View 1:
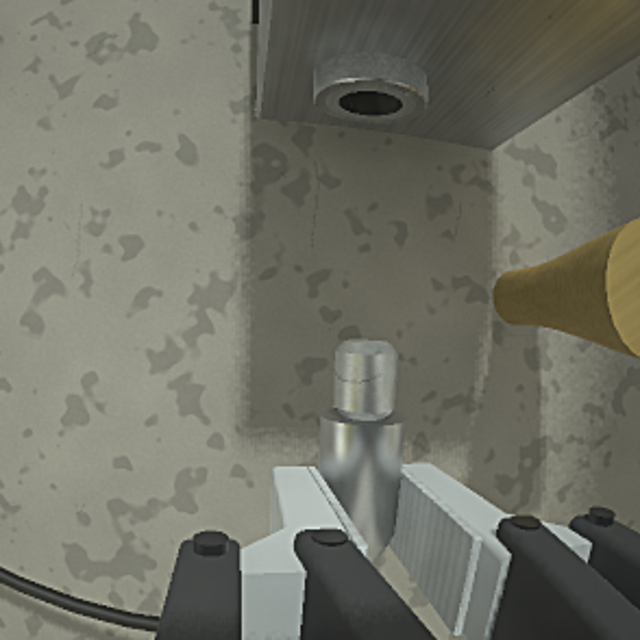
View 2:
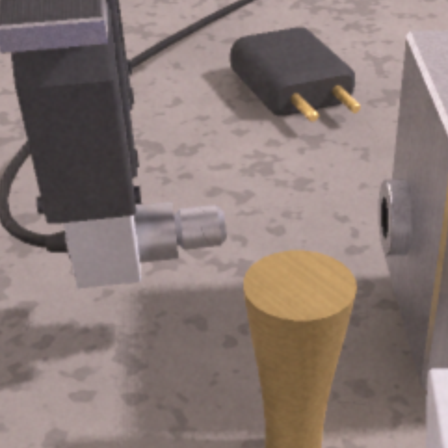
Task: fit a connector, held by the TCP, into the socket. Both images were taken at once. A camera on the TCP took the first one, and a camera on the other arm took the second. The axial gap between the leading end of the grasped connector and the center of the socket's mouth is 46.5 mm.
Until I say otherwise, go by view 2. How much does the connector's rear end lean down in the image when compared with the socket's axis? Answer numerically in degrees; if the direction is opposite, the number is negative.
4
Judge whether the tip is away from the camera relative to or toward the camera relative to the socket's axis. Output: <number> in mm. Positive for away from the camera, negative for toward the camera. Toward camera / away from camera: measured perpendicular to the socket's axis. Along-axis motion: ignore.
-1
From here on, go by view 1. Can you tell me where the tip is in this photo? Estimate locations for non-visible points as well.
x=366, y=341
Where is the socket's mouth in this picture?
x=370, y=103
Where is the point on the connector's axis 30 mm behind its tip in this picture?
x=357, y=495
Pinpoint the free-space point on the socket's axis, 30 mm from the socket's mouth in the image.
x=367, y=252
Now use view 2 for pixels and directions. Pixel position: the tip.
x=224, y=224
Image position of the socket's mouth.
x=384, y=217
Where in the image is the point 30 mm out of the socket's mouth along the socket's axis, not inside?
x=282, y=220
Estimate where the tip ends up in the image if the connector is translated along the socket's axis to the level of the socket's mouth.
x=385, y=219
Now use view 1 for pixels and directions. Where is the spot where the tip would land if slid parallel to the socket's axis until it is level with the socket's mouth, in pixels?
x=375, y=104
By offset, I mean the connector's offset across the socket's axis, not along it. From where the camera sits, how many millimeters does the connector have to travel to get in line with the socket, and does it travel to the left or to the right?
1 mm, to the left
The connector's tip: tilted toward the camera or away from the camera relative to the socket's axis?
toward
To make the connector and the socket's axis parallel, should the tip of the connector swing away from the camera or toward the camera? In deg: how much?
away, 4 degrees
